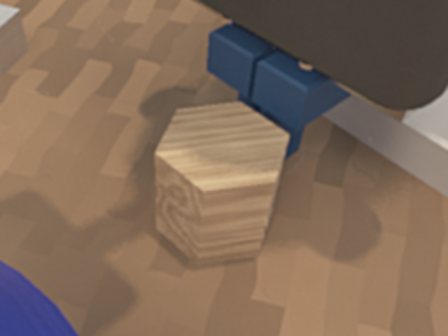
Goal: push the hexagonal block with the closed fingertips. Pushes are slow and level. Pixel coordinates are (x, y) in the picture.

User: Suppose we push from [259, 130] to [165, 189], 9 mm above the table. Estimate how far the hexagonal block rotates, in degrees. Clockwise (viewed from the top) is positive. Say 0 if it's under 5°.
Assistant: -42
